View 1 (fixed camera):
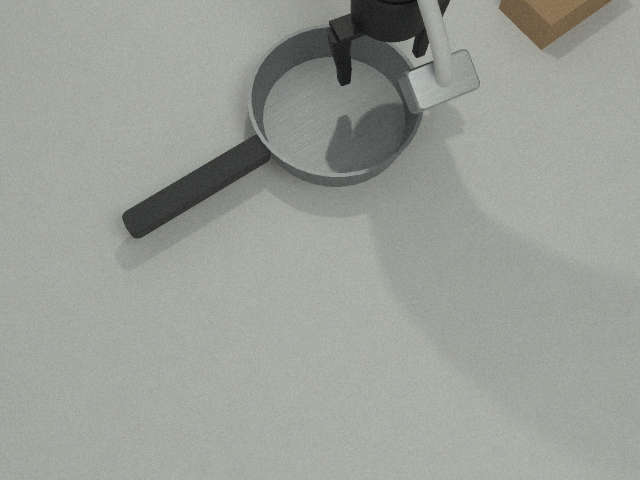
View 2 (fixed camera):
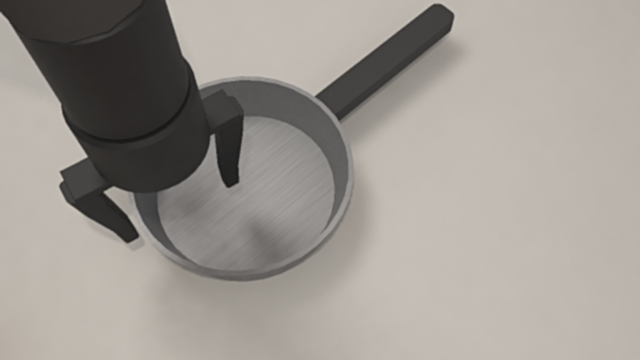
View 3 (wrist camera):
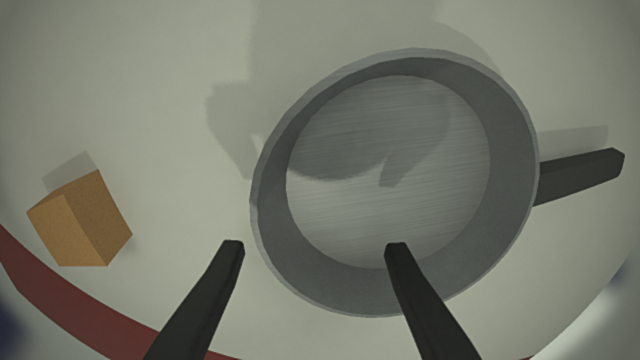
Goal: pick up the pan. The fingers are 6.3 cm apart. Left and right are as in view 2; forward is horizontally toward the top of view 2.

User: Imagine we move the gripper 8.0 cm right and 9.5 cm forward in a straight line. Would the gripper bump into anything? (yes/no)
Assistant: no
